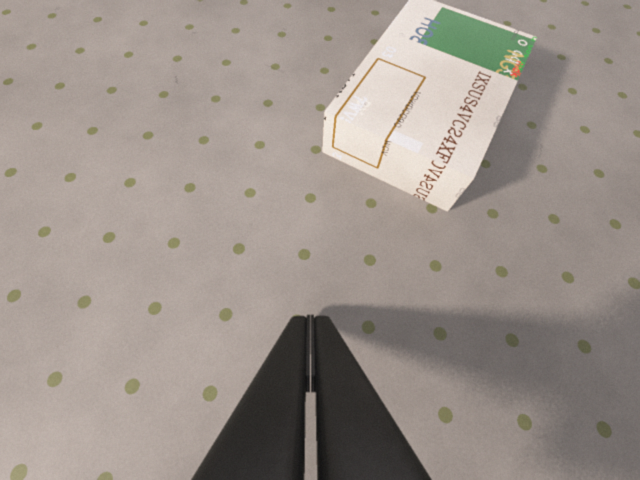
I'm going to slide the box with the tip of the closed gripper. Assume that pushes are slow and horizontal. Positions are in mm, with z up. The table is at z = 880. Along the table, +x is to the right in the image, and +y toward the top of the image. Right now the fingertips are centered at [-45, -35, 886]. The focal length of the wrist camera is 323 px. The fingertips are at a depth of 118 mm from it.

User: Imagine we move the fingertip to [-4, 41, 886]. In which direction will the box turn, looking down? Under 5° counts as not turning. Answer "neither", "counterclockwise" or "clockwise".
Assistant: neither
